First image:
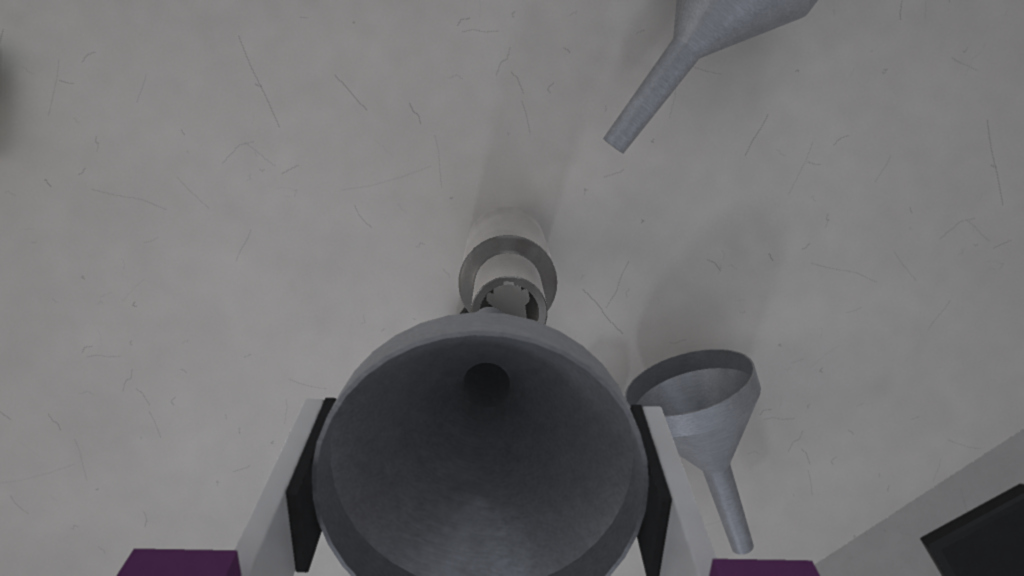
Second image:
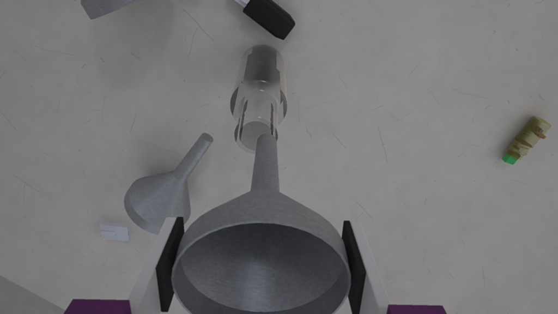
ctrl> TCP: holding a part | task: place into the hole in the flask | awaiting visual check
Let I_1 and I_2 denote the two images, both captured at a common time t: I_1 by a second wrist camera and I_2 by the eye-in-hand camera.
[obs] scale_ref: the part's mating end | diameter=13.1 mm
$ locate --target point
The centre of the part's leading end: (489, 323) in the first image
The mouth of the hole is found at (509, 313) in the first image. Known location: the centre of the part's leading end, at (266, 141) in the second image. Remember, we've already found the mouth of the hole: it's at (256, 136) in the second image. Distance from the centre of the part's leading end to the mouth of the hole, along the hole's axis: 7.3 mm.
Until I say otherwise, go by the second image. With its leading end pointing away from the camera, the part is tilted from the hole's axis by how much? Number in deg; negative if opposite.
0.3

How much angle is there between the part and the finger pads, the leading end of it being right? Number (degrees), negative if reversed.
-0.1

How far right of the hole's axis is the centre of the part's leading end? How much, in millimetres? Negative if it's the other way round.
6.0

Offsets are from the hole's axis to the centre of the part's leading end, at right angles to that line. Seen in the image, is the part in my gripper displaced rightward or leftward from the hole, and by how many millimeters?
Rightward, 6.0 mm

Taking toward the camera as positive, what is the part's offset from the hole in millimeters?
1.3 mm

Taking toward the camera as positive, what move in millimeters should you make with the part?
-1.3 mm
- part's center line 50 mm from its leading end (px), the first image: (486, 390)
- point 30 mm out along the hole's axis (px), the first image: (510, 346)
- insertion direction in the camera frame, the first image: [-0.02, -0.26, 0.97]
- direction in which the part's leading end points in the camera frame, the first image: [-0.01, -0.26, 0.97]
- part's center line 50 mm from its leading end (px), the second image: (264, 203)
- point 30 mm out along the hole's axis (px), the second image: (253, 167)
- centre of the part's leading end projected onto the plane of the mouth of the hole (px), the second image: (267, 135)
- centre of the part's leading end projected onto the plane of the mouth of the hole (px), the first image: (489, 316)

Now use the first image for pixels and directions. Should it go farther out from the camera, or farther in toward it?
Farther in toward the camera, 0.8 mm.
